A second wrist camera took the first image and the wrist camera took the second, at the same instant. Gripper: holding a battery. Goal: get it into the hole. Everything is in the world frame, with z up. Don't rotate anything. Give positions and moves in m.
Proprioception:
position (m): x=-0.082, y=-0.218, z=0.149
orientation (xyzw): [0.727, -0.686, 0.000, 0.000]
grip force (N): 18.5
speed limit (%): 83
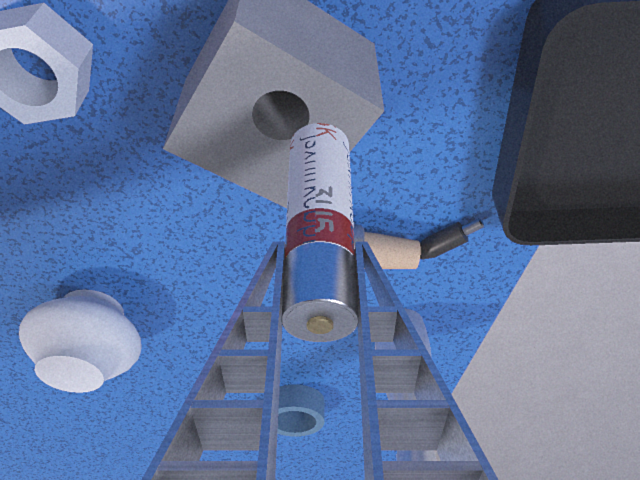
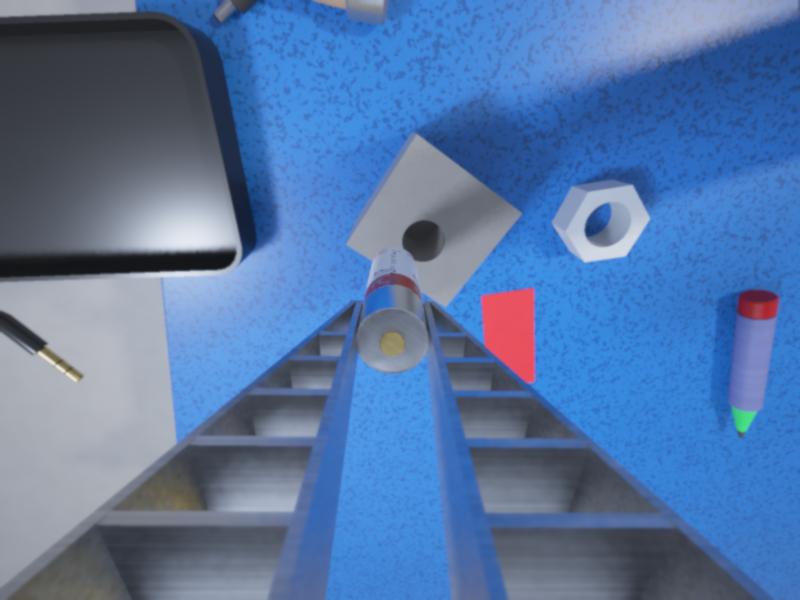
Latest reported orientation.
[0.727, -0.686, 0.000, 0.000]

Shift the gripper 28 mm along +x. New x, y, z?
x=-0.054, y=-0.218, z=0.149
